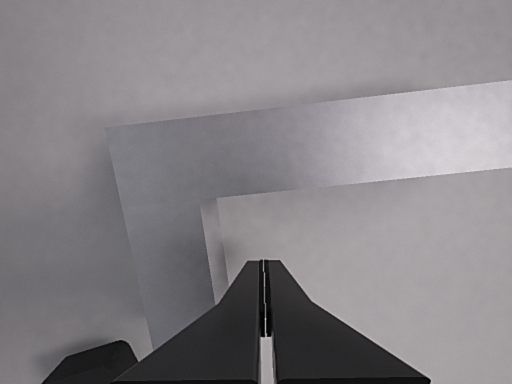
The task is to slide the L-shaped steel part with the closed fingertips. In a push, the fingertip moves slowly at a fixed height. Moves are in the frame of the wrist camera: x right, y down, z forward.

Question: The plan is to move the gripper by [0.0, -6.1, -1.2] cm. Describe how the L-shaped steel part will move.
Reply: It slides along with almost no turn.
